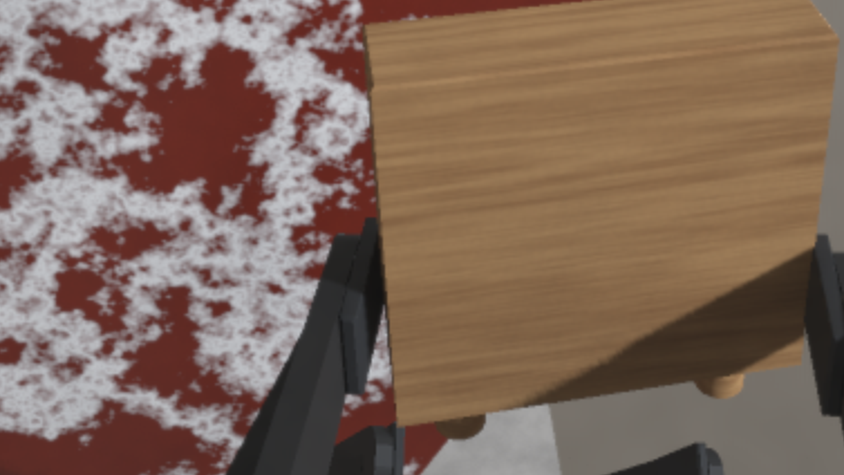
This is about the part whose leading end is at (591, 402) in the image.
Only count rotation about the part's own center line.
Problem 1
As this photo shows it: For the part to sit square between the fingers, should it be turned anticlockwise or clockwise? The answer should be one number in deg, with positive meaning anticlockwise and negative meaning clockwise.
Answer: -14.2

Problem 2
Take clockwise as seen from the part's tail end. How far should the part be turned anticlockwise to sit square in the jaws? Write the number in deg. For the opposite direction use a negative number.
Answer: -14.2

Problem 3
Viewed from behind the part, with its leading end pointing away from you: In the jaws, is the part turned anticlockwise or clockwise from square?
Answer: anticlockwise
